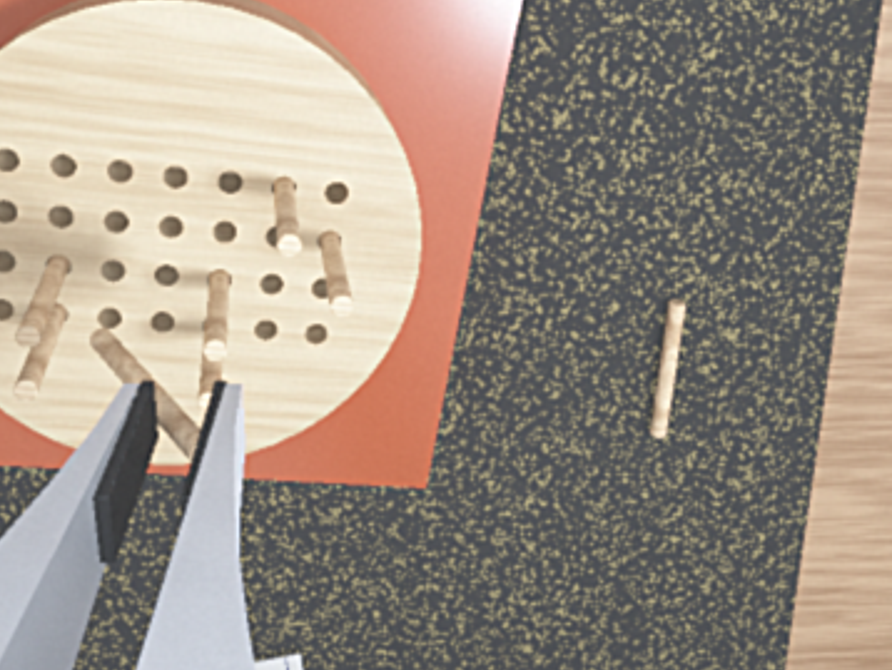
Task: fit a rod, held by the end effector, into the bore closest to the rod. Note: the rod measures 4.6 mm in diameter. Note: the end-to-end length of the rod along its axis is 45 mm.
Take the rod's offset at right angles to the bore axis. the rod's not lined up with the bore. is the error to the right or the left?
to the right
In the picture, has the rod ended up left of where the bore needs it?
No
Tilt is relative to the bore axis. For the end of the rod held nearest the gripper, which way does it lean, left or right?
right
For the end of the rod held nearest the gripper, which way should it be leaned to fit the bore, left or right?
left
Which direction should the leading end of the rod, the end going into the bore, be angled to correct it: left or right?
right
